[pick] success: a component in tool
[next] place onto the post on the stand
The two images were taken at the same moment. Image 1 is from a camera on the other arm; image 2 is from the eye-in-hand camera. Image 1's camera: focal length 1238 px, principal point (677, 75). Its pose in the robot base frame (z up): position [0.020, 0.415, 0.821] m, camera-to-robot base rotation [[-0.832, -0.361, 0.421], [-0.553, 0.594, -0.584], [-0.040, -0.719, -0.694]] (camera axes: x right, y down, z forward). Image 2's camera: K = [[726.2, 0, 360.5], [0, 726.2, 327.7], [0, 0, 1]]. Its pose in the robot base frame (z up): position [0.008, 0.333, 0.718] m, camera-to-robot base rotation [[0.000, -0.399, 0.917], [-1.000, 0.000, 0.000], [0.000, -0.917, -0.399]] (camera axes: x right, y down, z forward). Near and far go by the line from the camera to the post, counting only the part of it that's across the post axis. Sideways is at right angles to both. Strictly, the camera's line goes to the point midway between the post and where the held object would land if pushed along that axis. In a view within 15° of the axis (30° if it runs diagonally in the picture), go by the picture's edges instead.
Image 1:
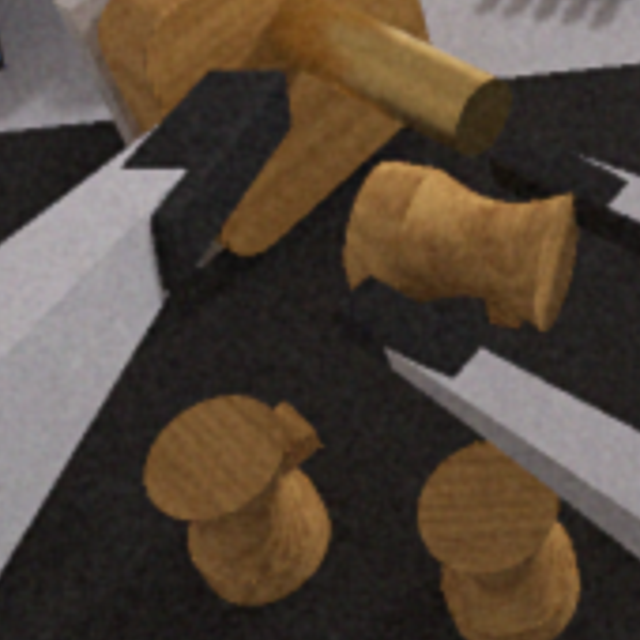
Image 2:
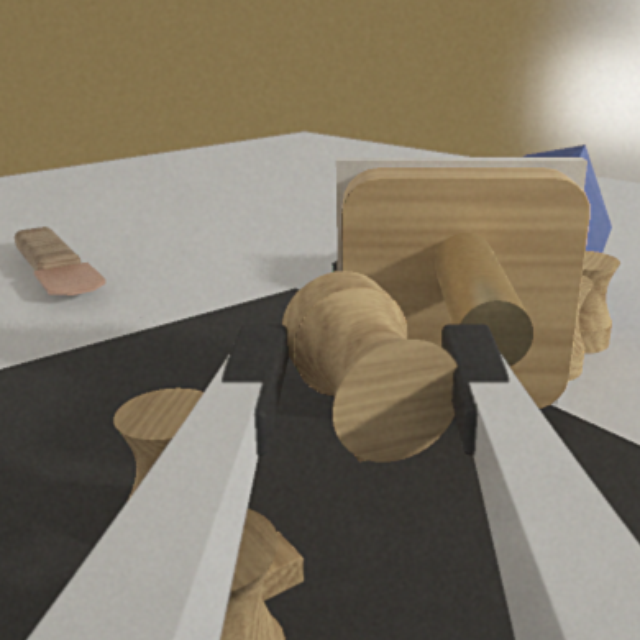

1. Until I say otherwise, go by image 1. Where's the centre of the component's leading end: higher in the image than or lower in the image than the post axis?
Lower
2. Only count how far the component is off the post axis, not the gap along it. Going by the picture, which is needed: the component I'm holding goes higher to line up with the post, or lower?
higher
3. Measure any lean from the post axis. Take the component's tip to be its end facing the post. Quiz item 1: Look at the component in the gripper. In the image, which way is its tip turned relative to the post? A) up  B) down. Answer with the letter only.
B
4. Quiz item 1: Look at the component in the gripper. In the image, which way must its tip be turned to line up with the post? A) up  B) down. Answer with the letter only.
A
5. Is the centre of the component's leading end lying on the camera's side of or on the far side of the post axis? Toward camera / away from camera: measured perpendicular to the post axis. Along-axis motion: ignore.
Camera's side
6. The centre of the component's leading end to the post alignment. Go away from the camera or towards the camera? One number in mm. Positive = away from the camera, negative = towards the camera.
20
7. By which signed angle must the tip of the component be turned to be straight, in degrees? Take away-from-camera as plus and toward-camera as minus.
+11.7°
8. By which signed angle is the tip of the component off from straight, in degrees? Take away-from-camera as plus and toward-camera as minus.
-11.7°
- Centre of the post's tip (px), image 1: (484, 117)
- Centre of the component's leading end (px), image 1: (375, 227)
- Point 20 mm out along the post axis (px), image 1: (569, 159)
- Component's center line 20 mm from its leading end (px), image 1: (489, 249)
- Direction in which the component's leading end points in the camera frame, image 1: [-0.97, -0.15, 0.18]
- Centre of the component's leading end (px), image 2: (336, 324)
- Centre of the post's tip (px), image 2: (495, 336)
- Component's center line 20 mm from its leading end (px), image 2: (372, 370)
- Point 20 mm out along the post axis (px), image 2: (513, 381)
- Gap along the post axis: 5 mm
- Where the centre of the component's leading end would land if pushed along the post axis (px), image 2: (337, 316)
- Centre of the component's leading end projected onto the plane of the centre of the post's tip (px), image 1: (356, 216)
